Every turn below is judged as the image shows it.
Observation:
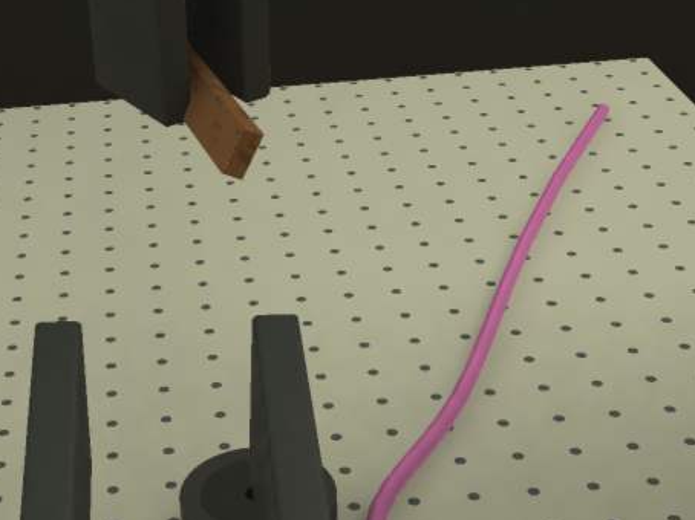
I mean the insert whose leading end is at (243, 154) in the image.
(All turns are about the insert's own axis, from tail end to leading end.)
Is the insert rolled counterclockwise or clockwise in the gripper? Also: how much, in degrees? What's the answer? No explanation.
Clockwise, 28°
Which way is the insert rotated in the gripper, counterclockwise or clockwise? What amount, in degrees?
Clockwise, 28°
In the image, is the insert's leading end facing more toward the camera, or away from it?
Toward
